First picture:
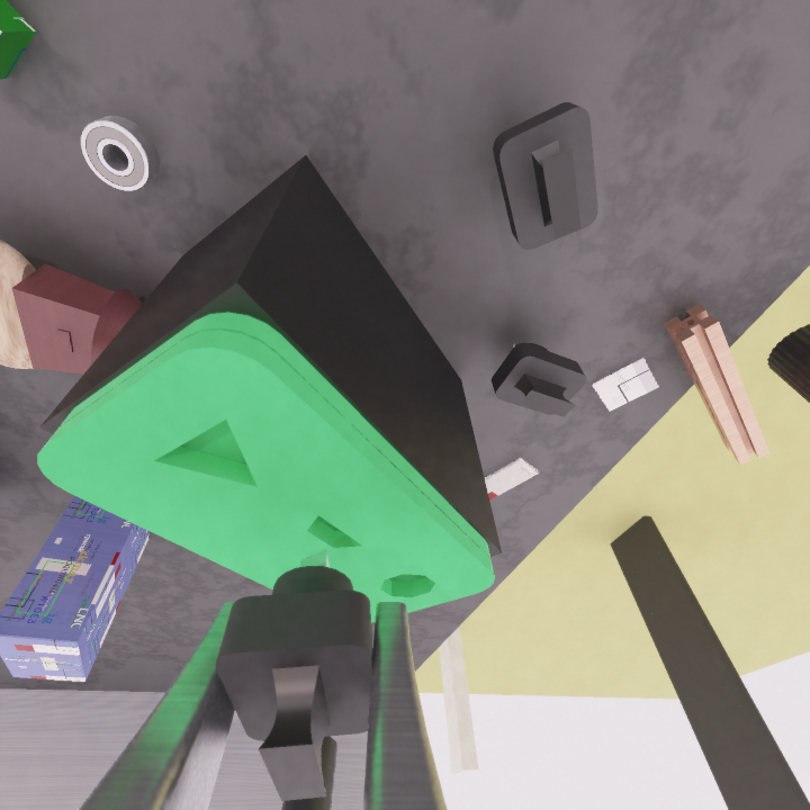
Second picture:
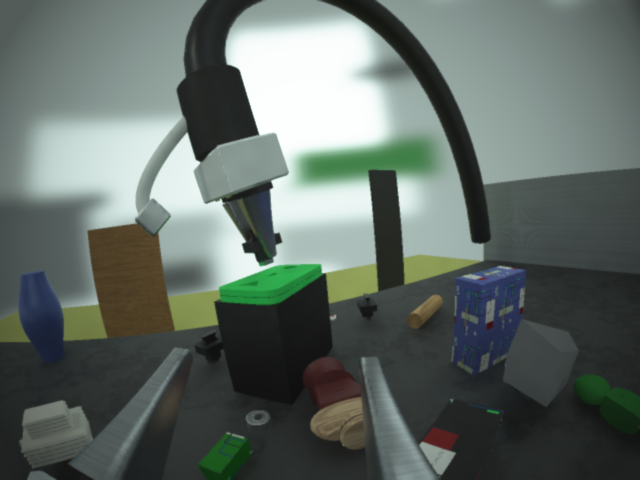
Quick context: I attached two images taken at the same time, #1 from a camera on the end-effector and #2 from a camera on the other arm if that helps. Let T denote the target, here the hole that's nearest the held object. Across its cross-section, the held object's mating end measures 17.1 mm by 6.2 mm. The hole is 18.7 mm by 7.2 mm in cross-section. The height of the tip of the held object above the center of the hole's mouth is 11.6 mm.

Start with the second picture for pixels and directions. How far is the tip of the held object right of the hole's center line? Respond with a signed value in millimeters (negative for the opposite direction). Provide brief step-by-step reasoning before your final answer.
Tip at (268,264), hole at (272,274)
Gap along the axis ≈ 11.6 mm
Pushed straight in, it lands at (269,275)
Its miss has a component of 2.6 px left
Scale that way ≈ 1.0 px/mm
Offset = 2.6 / 1.0 = 2.6 mm
Answer: -2.6
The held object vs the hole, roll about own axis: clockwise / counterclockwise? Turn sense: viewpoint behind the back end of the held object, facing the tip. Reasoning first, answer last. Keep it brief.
Across its tip, its midline runs from (261,266) to (274,261)
Matched to the hole, that would run from (264,266) to (271,261)
So it's rolled about 33° clockwise
Answer: Clockwise
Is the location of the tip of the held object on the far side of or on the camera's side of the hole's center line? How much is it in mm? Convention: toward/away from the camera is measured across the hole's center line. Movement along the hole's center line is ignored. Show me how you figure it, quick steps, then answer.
The second picture: tip at (268,264), hole at (272,274)
The first picture: tip at (317,572), hole at (331,535)
Let g be the gap along the axis, d the offset away from the second picture's camera, and s the offset to the right in the second picture
s ≈ -2.6 mm
In the second picture it looks 10.8 mm out along the axis: 0.98 g + 0.18 d = 10.8
In the first picture it looks -2.5 mm across the axis (right is positive): 0.95 d - 0.3 s = -2.5
Solving: g = 11.7 mm, d = -3.5 mm
Answer: 3.5 mm to the camera's side
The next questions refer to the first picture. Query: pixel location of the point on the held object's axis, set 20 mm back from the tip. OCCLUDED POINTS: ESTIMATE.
(307,661)
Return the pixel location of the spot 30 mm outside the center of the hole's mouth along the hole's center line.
(319,665)
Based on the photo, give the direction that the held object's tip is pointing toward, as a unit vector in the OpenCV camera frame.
[-0.07, -0.54, 0.84]
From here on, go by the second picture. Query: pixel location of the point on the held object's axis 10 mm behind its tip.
(265,254)
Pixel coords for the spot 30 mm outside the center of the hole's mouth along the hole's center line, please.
(268,244)
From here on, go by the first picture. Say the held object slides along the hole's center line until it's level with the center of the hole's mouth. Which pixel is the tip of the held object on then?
(321,528)
